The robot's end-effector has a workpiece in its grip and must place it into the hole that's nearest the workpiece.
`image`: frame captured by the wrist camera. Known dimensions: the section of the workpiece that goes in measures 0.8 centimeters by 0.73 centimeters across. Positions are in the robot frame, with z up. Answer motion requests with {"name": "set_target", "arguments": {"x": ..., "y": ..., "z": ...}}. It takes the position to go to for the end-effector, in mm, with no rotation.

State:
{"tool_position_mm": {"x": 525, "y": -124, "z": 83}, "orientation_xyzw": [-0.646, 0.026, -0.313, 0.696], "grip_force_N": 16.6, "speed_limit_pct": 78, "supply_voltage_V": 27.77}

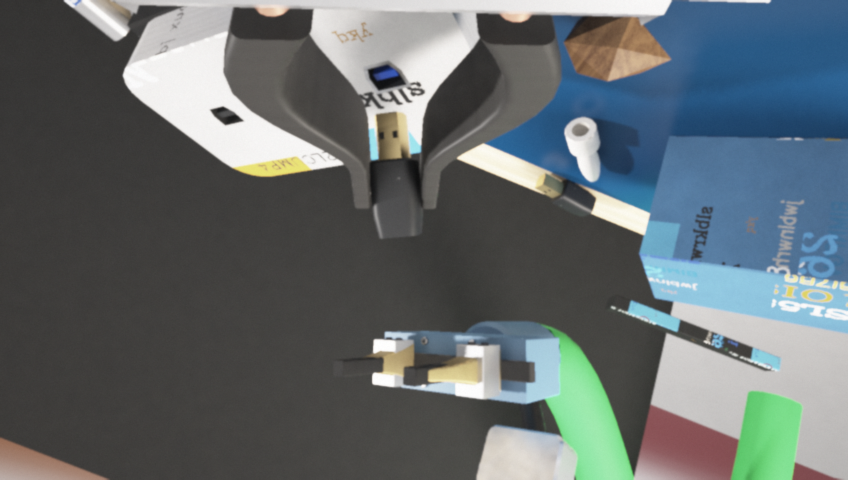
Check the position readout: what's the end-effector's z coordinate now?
83 mm
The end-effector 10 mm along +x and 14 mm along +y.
{"name": "set_target", "arguments": {"x": 535, "y": -110, "z": 83}}
